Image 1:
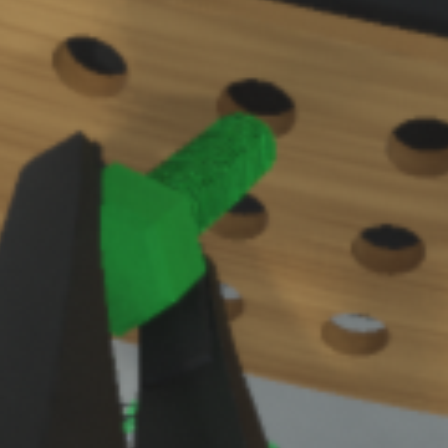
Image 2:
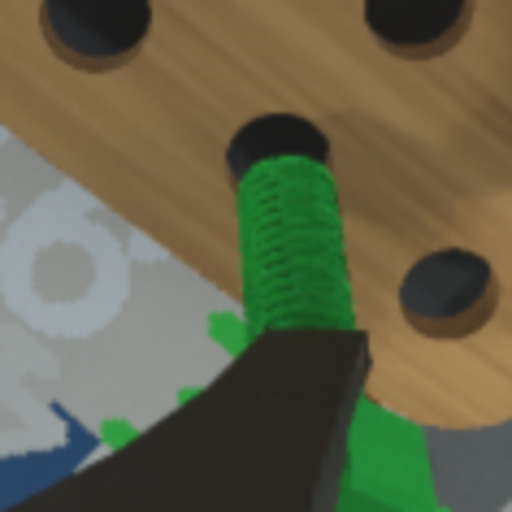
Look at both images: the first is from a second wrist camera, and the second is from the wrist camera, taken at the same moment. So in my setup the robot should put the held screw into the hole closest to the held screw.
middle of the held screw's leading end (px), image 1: (243, 145)
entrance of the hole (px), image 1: (256, 110)
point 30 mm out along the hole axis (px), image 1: (206, 267)
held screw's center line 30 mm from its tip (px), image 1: (136, 234)
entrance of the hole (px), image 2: (279, 164)
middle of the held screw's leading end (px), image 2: (286, 190)
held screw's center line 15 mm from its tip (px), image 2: (298, 308)
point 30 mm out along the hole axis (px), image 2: (298, 294)
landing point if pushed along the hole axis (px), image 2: (282, 164)
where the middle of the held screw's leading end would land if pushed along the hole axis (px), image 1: (254, 111)
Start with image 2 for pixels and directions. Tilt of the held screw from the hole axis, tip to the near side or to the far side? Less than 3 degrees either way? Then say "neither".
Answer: near side
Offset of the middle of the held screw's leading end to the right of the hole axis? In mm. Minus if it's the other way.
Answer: 0.4
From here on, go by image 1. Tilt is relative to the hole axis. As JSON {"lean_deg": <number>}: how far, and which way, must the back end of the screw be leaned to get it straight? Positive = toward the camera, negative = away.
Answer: {"lean_deg": -16}
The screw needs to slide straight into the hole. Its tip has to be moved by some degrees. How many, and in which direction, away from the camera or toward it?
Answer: 16 degrees, toward the camera.
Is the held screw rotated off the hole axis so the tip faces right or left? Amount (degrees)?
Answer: right, 16 degrees
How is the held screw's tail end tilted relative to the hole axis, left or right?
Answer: left
